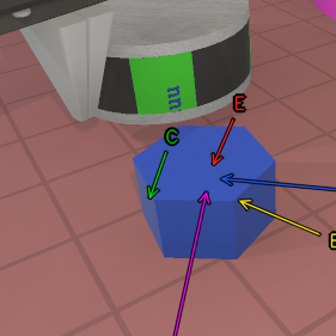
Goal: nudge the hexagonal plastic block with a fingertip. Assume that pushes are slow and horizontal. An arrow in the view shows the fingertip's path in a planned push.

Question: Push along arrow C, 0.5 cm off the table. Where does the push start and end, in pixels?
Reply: From [166, 152] to [150, 197]

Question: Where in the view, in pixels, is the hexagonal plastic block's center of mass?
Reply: [206, 188]

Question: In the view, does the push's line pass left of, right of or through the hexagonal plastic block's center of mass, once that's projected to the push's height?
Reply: Left of it

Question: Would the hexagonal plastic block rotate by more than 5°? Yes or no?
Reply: Yes
